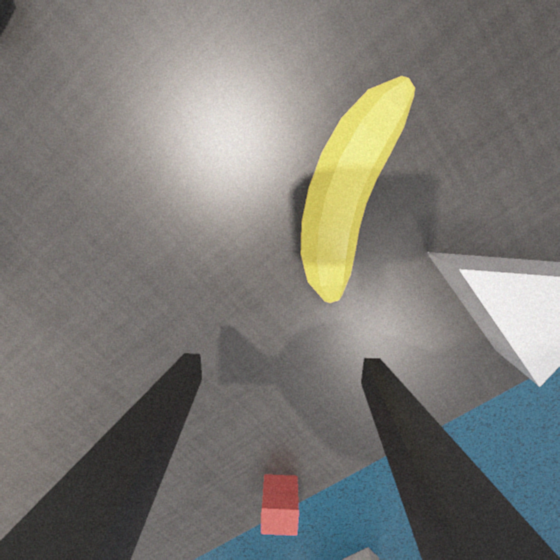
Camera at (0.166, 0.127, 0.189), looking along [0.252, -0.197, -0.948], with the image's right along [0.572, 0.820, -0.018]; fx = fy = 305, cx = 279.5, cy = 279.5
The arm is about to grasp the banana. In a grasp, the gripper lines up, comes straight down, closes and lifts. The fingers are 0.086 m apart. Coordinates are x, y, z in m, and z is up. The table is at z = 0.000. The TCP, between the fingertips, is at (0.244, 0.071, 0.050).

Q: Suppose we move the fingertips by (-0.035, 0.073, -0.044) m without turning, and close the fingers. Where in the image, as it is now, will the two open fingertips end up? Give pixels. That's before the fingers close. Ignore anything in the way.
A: (277, 221) and (422, 224)

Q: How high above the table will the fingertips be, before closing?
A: 0.006 m

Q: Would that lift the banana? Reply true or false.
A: true
